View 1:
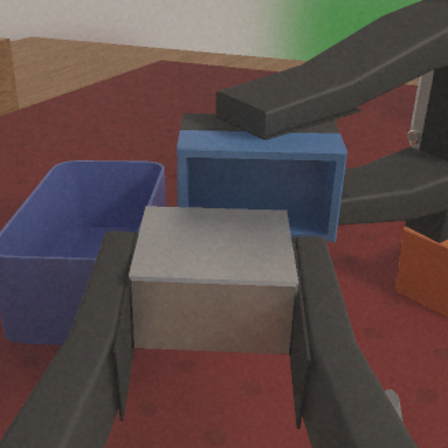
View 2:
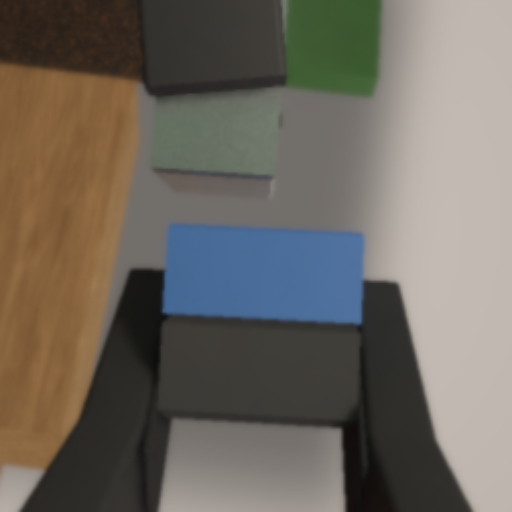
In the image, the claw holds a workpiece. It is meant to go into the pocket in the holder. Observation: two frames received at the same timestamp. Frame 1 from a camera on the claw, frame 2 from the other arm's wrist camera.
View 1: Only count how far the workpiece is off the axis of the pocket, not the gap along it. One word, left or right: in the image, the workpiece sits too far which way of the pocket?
left

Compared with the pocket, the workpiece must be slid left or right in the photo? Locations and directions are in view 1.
Right

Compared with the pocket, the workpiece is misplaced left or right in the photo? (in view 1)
Left

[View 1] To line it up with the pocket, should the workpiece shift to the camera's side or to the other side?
the camera's side
